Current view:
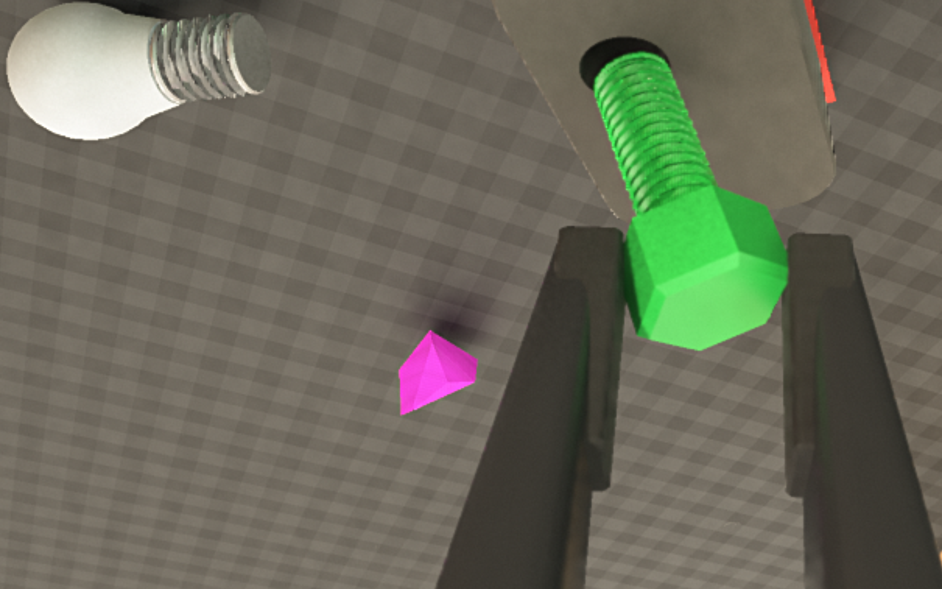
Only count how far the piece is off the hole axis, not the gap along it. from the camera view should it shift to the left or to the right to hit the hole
to the left

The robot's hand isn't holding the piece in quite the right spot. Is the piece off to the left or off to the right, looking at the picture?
It's off to the right.

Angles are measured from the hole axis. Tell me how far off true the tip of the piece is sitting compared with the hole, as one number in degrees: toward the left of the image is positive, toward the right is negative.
15°
